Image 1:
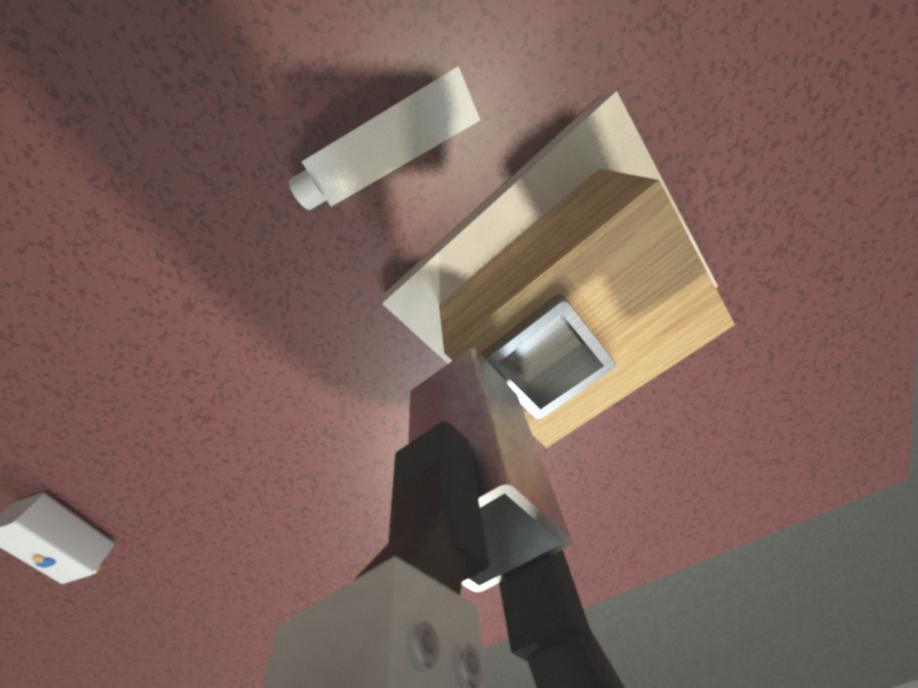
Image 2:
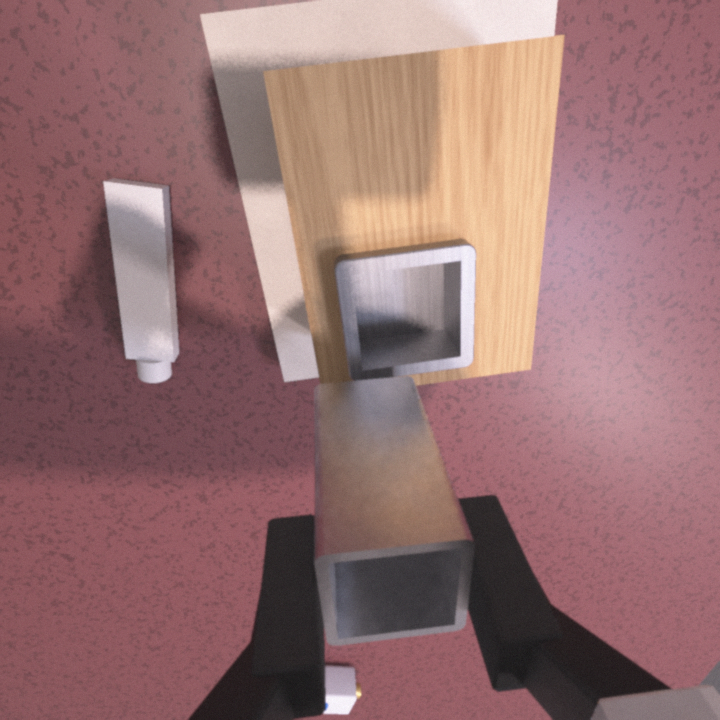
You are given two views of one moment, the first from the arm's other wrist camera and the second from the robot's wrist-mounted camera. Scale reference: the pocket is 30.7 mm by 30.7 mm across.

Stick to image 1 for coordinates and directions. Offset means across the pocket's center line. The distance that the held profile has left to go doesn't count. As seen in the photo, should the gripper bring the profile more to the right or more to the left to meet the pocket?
It should bring it more to the right.

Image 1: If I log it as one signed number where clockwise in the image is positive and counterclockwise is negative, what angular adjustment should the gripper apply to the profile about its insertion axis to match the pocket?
-3.3°

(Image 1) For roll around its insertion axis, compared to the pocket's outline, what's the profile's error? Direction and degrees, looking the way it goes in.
Clockwise 3.3°
